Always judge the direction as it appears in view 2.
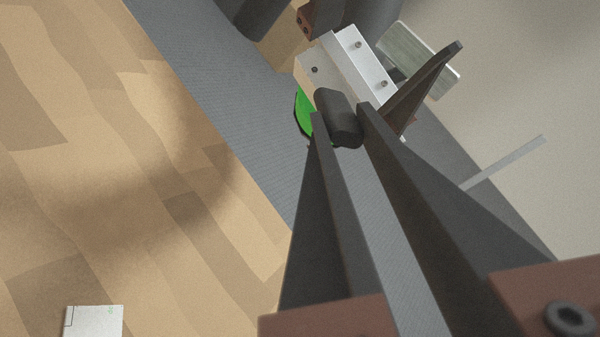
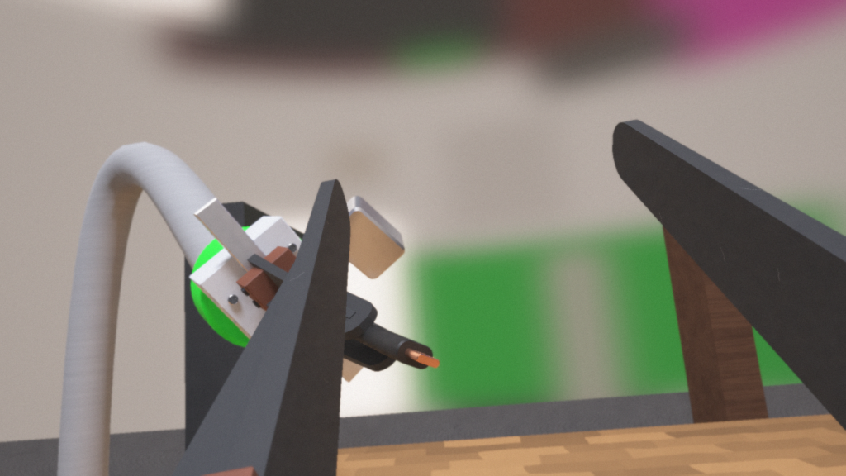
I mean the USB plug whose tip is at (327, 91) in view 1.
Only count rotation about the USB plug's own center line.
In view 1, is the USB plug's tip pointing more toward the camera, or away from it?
away

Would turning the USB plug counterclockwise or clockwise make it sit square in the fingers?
clockwise
